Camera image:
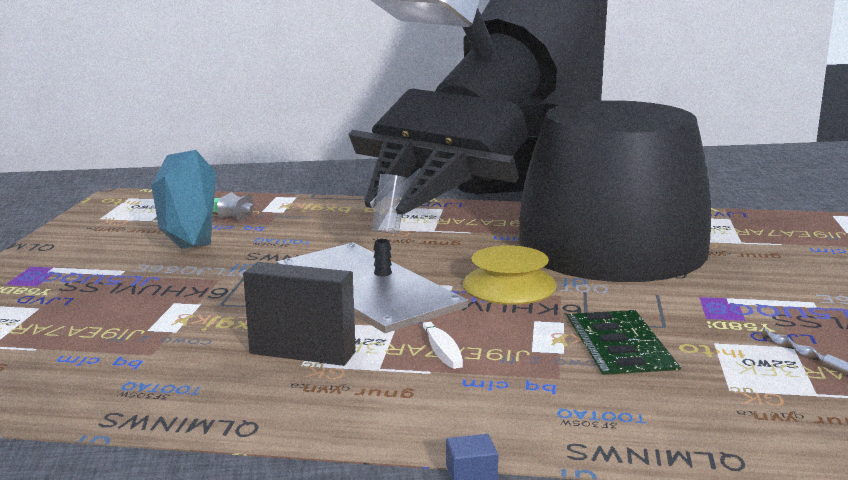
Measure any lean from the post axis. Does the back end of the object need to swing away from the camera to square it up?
No
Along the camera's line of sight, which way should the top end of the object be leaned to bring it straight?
Toward the camera
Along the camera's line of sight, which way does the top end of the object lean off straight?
Away from the camera
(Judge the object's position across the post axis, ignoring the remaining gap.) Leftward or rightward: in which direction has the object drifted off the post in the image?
Rightward
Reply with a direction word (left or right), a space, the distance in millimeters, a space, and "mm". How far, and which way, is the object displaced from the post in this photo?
right 1.9 mm
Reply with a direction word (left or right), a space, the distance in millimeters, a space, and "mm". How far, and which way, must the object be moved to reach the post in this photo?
left 1.9 mm
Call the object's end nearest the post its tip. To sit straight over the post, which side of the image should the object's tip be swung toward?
Right
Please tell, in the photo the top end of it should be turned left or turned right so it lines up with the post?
left
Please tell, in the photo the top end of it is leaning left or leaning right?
right
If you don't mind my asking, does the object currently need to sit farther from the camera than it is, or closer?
closer
